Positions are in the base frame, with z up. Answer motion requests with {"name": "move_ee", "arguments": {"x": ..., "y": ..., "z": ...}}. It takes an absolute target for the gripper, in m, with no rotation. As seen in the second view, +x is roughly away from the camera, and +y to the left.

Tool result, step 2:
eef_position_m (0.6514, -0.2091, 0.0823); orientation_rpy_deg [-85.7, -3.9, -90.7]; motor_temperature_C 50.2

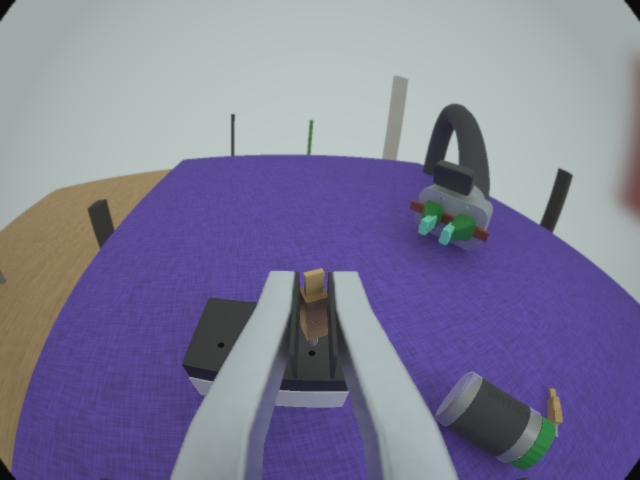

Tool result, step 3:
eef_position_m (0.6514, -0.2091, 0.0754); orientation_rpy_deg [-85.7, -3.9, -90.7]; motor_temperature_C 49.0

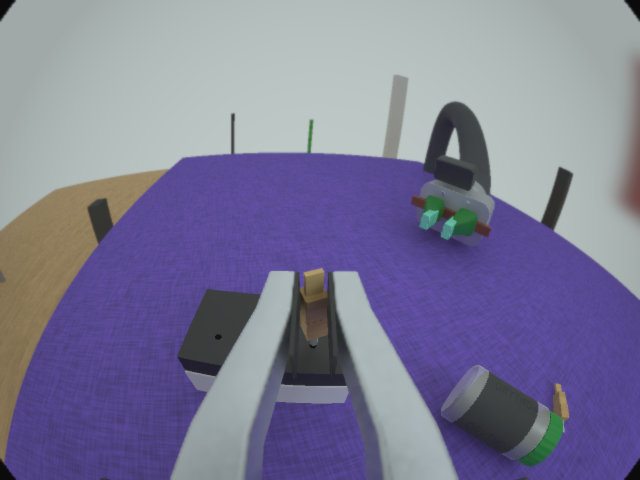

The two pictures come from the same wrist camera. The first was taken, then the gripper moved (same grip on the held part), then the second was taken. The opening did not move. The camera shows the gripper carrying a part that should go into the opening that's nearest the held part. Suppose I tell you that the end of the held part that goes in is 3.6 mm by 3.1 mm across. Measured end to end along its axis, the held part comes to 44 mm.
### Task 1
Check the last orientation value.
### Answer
[-85.7, -3.9, -90.7]

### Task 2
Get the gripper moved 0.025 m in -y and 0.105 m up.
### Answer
{"name": "move_ee", "arguments": {"x": 0.6514, "y": -0.2341, "z": 0.1804}}

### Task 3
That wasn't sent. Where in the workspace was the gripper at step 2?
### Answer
(0.6514, -0.2091, 0.0823)

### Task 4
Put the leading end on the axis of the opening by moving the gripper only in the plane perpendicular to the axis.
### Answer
{"name": "move_ee", "arguments": {"x": 0.6526, "y": -0.2089, "z": 0.0754}}
